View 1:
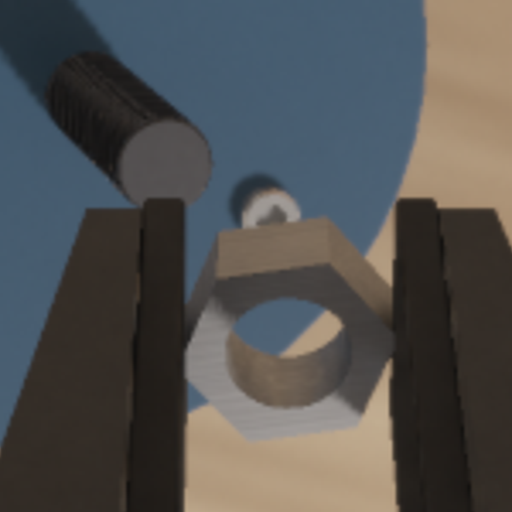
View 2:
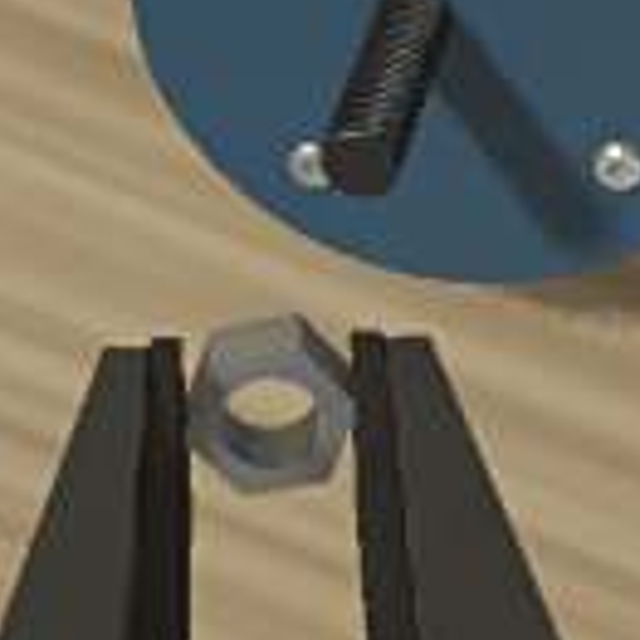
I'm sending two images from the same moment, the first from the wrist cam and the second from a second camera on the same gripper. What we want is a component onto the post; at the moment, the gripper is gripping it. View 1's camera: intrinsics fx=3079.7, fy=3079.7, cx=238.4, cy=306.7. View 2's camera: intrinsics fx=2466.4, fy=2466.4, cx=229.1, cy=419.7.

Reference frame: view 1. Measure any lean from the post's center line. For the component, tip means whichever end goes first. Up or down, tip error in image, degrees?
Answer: Up 13°

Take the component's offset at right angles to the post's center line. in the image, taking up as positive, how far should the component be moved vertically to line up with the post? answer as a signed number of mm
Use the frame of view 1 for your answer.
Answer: +1.2 mm

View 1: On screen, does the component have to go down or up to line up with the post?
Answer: Up

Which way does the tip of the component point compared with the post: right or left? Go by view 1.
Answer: Right

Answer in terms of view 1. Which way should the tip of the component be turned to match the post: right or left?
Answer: Left

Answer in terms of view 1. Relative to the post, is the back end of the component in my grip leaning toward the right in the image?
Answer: No
